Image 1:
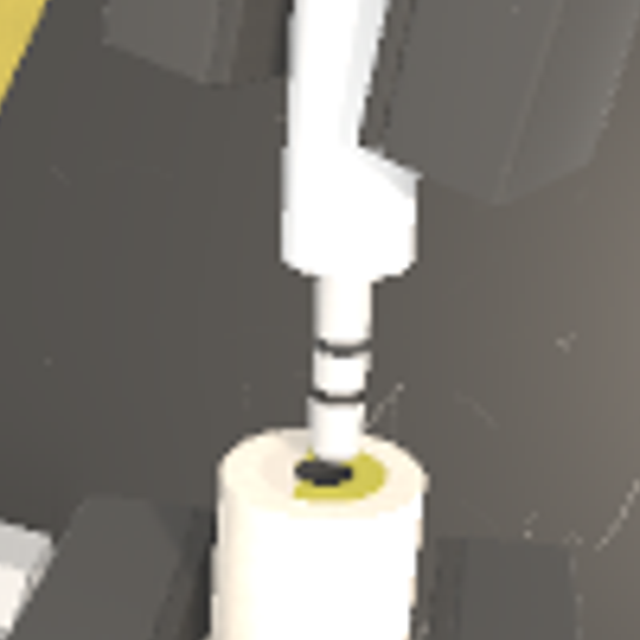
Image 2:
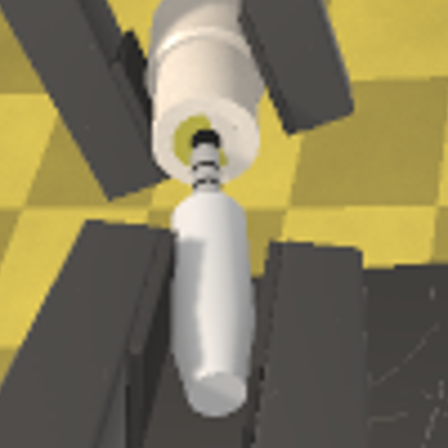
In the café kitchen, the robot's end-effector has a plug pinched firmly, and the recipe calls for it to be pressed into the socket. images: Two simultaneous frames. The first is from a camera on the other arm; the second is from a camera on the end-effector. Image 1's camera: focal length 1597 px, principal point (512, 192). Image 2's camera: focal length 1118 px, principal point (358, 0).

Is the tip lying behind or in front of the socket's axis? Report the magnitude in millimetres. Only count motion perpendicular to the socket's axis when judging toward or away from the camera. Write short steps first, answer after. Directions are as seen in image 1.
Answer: Image 1: tip at (334, 454), socket at (323, 472)
Image 2: tip at (205, 153), socket at (206, 142)
Let g be the gap along the axis, d the offset away from image 1's camera, and s the offset to the right in image 1
s ≈ 0.6 mm
In image 1 it looks 1.2 mm out along the axis: 0.89 g + 0.45 d = 1.2
In image 2 it looks 1.4 mm out along the axis: 0.55 g + 0.74 d + 0.39 s = 1.4
Solving: g = 0.9 mm, d = 0.9 mm
So: 0.9 mm behind
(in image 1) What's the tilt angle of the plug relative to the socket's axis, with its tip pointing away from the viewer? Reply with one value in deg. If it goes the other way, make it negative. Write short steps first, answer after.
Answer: If it were straight, the plug would be seen about 64° from end-on
It's seen about 65° from end-on
Its tail end leans 65 - 64 = 1° away from the viewer, so its tip points toward the viewer
So: -1
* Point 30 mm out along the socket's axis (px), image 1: (363, 30)
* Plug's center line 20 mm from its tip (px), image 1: (352, 167)
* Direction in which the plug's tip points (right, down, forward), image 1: [-0.08, 0.96, 0.27]
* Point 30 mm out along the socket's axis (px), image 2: (205, 303)
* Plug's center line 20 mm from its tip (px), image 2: (210, 255)
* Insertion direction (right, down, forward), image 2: [-0.12, -0.44, 0.89]
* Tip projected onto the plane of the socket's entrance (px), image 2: (205, 149)
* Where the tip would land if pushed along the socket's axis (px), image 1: (333, 466)
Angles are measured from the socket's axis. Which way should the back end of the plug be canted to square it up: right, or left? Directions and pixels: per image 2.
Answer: It should be canted left.
